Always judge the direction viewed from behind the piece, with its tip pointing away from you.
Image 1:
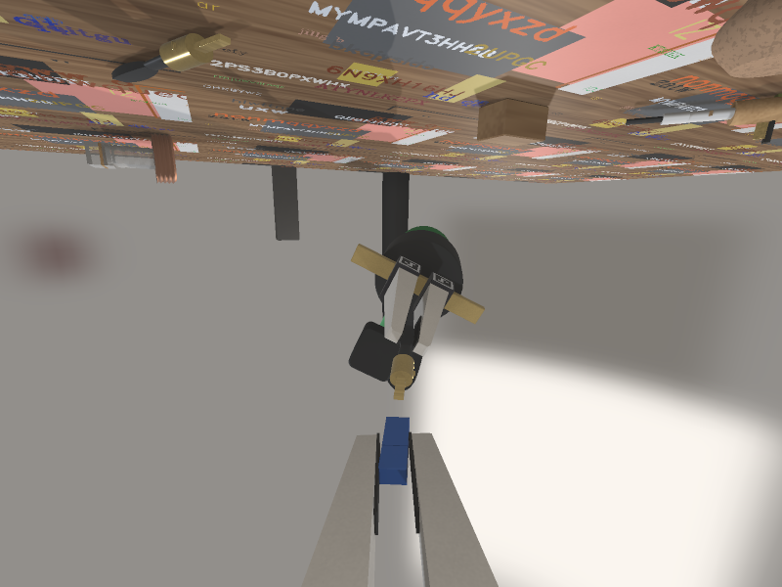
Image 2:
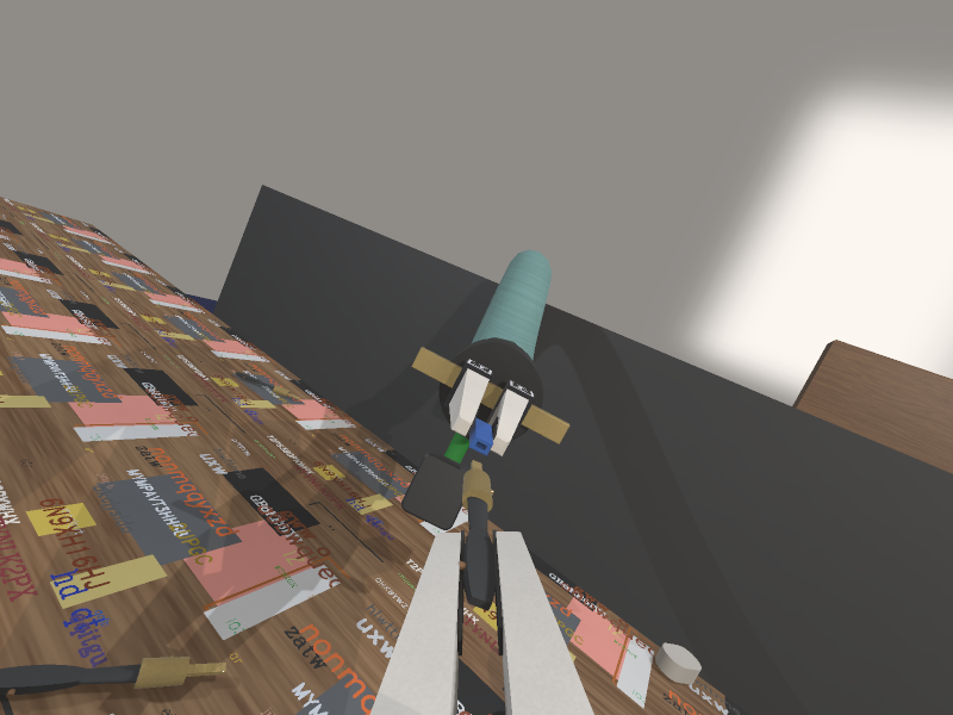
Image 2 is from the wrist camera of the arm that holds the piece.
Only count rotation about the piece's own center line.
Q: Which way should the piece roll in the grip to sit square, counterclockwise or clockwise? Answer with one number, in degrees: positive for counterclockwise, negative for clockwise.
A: 24.4
